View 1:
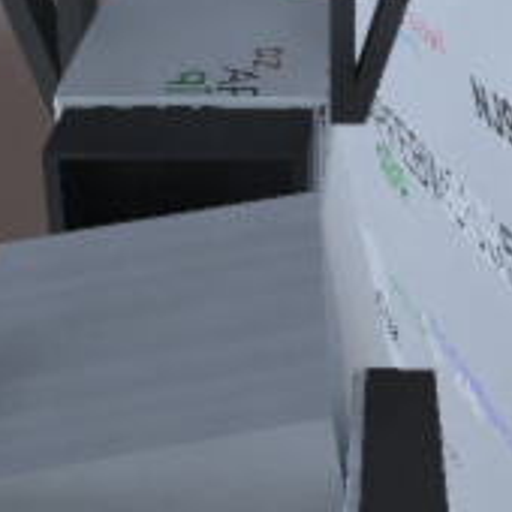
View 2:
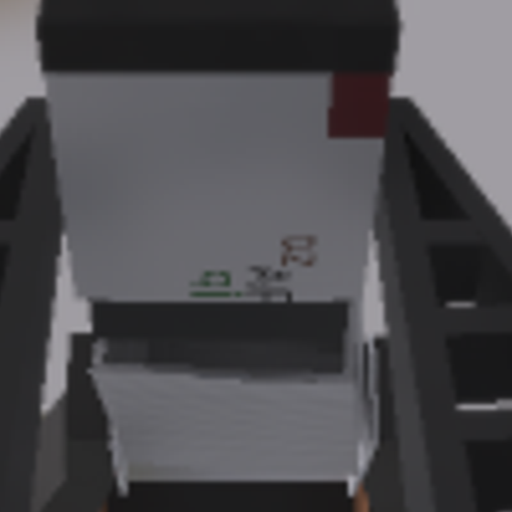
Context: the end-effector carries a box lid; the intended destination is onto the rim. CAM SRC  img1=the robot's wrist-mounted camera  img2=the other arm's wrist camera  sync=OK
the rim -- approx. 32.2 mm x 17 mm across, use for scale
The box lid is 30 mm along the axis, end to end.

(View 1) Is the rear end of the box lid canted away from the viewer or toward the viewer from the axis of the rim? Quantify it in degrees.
2° away
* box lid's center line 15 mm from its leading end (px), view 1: [164, 396]
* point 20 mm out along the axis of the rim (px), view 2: [219, 371]
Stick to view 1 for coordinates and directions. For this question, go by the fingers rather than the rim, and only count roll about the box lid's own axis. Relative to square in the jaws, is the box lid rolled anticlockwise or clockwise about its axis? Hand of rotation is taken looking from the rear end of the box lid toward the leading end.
anticlockwise
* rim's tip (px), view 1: [177, 211]
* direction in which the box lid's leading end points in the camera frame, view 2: [-0.11, -0.72, -0.68]
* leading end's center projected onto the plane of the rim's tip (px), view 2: [228, 271]
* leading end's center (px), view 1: [175, 285]
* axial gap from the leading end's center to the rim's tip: 9.5 mm
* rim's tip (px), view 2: [219, 288]
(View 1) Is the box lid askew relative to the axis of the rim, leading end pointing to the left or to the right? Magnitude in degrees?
7° left
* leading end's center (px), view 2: [228, 313]
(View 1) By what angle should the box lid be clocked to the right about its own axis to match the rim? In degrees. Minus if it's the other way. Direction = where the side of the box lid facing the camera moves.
7
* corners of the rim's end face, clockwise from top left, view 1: [41, 152], [307, 153], [308, 268], [52, 267]
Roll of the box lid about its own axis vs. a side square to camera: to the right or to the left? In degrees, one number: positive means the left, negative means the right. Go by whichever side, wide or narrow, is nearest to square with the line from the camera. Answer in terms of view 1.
14
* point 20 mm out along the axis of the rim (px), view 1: [143, 333]
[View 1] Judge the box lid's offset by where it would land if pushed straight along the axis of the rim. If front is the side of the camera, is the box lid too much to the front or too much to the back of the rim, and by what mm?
Too much to the back, 2.5 mm.
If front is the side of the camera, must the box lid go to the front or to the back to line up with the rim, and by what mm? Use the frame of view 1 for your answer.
To the front, 2.5 mm.
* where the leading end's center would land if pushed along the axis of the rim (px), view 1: [189, 231]
